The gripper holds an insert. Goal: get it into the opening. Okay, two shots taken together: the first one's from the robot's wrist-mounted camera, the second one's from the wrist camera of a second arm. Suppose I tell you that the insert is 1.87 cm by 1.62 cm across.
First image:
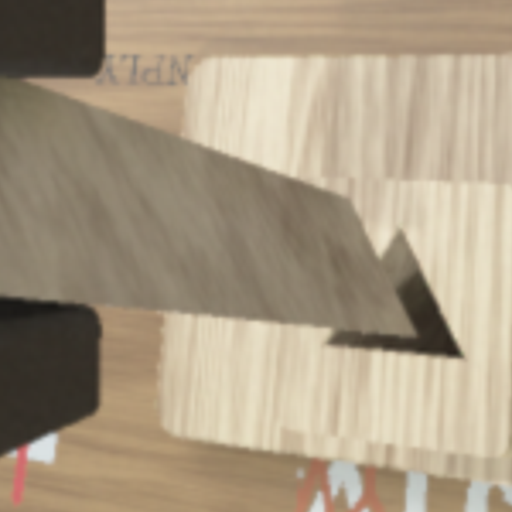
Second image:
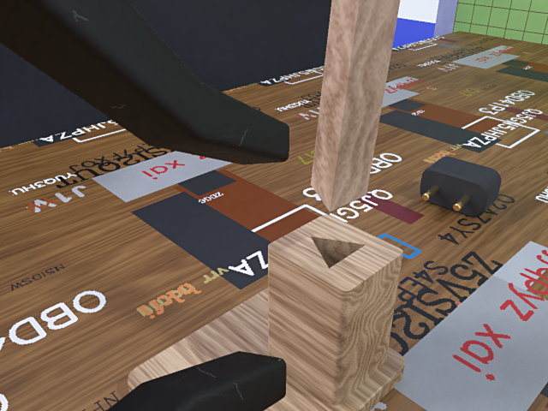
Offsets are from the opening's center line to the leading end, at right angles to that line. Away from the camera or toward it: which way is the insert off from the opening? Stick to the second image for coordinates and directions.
away
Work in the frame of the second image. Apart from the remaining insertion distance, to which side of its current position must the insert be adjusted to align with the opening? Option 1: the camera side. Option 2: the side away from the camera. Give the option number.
1
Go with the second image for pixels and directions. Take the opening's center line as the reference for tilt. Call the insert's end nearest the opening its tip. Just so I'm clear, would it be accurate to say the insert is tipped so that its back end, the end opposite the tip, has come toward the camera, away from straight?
No
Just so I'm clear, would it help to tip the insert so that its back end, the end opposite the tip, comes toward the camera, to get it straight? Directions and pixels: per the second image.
Yes
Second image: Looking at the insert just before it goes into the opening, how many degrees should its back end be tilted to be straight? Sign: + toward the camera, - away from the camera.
+2°
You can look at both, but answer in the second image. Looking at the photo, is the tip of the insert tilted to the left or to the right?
To the left.
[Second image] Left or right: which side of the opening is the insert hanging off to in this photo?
left
